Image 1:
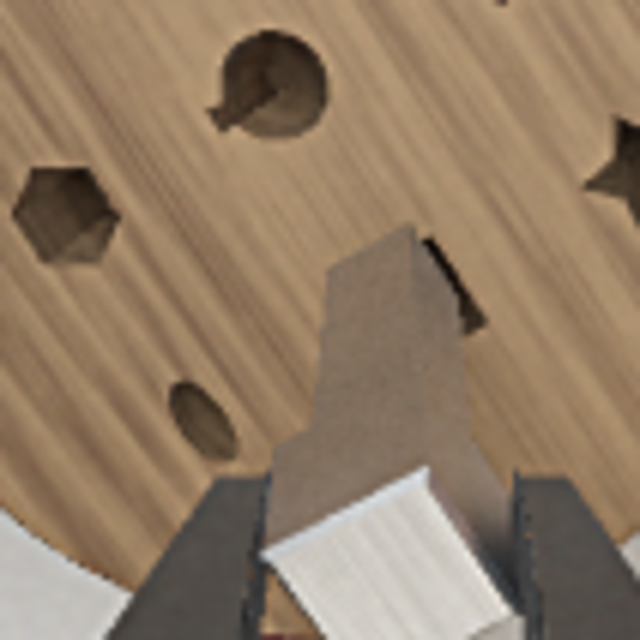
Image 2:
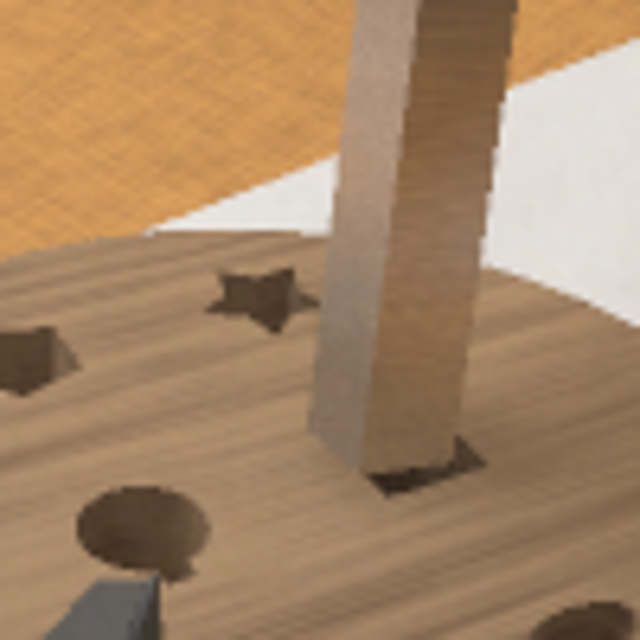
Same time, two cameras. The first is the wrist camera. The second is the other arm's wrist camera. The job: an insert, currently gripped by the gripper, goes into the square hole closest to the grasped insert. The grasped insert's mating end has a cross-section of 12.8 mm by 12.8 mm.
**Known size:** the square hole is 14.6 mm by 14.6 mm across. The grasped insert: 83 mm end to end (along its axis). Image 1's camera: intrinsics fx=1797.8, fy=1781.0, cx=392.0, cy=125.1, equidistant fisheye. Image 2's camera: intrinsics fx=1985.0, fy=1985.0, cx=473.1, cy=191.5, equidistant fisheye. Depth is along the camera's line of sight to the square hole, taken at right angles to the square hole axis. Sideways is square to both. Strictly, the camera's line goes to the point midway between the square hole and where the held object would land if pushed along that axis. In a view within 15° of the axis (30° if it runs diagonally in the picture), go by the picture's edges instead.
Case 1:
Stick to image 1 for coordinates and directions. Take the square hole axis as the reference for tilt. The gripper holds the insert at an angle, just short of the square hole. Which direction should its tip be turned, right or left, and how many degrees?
Right, 10.6 degrees
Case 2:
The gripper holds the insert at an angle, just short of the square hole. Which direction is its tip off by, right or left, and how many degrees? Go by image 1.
Left, 10.6 degrees
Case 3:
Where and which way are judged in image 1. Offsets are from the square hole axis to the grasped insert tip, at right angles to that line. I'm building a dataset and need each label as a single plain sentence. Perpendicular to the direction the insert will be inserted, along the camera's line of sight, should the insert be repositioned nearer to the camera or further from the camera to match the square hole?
It should be repositioned further from the camera.
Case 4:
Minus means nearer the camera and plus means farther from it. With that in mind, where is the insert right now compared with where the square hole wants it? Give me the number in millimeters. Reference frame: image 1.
-2 mm
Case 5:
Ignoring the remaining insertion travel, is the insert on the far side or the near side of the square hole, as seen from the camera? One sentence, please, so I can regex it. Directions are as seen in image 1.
It is on the near side.
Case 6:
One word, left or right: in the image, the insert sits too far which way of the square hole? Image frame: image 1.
left
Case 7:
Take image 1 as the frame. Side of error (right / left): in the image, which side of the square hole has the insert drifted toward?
Left
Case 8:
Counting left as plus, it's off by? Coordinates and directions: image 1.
4 mm
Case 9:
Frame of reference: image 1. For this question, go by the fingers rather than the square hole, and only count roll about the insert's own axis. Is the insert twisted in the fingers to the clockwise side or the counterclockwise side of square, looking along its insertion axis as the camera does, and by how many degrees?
the counterclockwise side, 31.0 degrees
